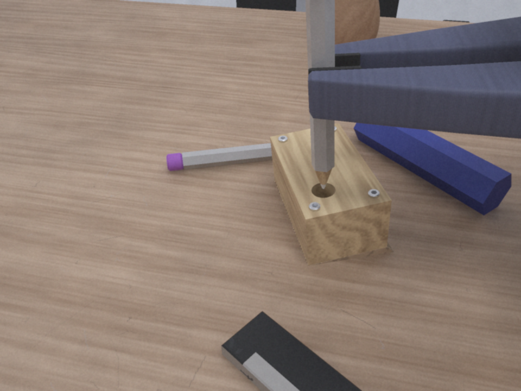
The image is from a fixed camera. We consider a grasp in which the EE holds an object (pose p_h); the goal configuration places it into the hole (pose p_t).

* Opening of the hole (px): (323, 190)
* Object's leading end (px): (323, 188)
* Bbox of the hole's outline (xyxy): [311, 182, 335, 197]
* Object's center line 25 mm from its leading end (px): (322, 139)
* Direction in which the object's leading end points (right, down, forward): [0.10, 0.76, 0.64]
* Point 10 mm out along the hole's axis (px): (323, 171)
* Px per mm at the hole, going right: 2.3
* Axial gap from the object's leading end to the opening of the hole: 1 mm
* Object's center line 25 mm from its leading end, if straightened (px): (322, 139)
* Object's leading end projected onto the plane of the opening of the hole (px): (323, 190)
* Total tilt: 0.1°
